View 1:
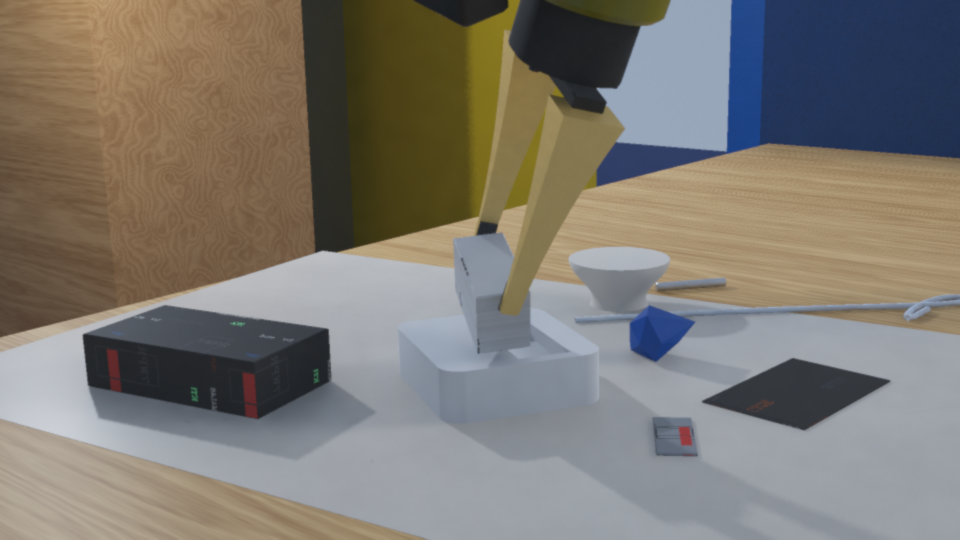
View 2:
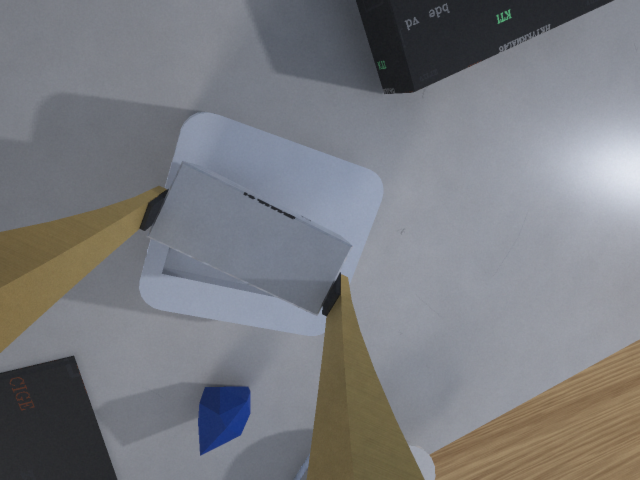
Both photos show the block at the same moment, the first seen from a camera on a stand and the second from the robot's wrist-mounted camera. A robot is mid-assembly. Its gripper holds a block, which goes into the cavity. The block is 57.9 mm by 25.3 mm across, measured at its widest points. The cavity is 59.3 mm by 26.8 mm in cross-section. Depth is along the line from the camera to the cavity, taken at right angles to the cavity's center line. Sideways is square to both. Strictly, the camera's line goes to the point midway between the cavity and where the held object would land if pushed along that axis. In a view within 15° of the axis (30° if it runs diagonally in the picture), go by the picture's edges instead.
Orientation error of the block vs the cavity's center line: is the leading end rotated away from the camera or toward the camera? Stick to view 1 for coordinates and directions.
away
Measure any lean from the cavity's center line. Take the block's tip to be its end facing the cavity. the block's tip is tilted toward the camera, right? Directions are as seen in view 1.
no
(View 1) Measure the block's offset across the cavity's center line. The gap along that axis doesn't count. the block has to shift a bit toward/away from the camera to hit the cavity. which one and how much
away, 6.6 mm
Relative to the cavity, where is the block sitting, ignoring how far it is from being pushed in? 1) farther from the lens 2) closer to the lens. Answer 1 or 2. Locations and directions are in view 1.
2
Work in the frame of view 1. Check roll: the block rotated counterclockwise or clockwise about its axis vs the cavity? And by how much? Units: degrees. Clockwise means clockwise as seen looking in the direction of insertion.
clockwise, 9°
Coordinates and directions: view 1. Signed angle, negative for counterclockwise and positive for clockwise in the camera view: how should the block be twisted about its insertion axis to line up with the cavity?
-9°
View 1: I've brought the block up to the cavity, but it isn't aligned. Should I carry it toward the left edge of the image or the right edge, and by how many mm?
The right edge, 14.7 mm
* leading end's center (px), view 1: (491, 318)
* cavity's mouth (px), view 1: (521, 338)
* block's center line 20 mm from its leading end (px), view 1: (490, 283)
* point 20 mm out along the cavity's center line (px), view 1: (521, 299)
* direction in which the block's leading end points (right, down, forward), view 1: [0.03, 0.86, 0.50]
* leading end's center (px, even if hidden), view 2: (258, 231)
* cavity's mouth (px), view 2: (243, 259)
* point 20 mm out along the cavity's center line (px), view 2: (251, 277)
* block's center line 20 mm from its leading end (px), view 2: (254, 237)
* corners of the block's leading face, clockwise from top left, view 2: (203, 168), (337, 235), (310, 290), (175, 226)
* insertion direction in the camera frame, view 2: [-0.30, -0.29, 0.91]
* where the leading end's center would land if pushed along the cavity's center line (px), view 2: (253, 223)
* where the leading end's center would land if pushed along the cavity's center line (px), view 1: (491, 342)
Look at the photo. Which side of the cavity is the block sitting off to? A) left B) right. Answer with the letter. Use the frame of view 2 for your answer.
B
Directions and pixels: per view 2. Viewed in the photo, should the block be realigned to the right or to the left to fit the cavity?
Left
